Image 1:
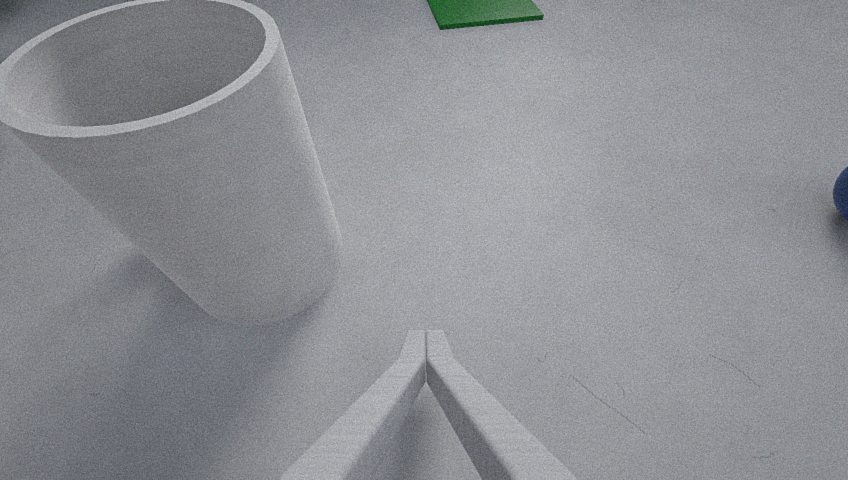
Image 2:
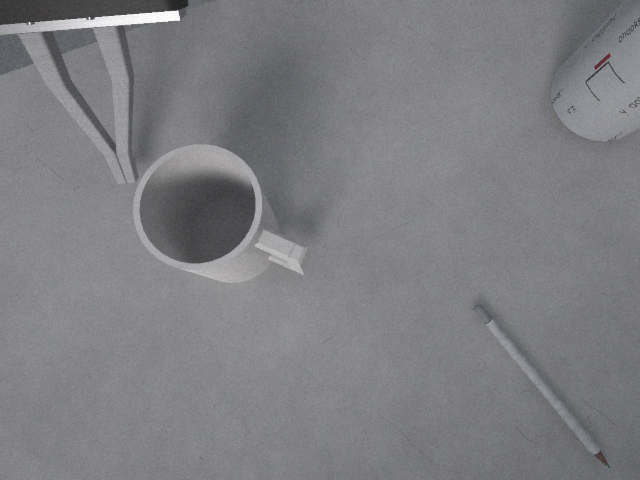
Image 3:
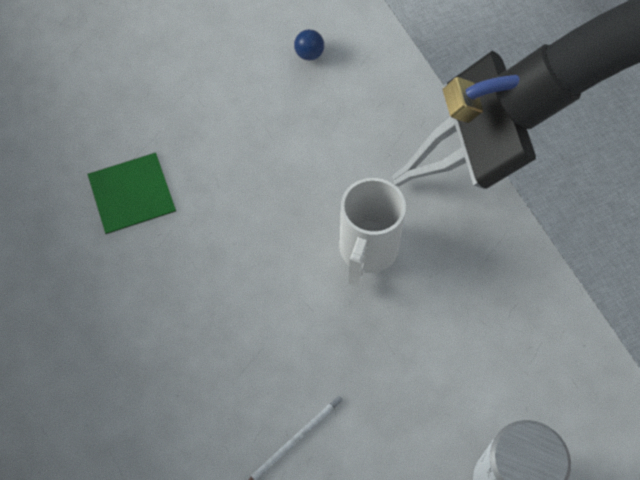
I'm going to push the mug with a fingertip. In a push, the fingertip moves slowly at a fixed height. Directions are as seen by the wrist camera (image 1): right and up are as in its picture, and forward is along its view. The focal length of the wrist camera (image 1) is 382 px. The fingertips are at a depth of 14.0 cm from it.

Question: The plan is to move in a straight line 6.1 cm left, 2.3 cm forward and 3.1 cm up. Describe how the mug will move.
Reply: It slides along with almost no turn.

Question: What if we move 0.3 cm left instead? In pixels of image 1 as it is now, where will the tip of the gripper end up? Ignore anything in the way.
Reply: (418, 341)
